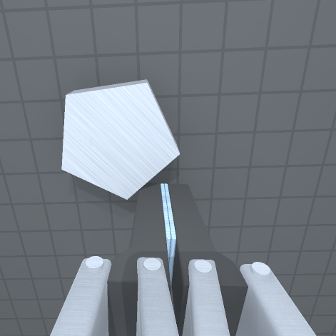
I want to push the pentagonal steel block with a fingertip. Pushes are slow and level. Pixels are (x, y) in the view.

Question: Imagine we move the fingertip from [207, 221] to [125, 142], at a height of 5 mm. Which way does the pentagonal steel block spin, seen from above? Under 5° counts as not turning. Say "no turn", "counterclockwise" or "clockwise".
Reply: no turn
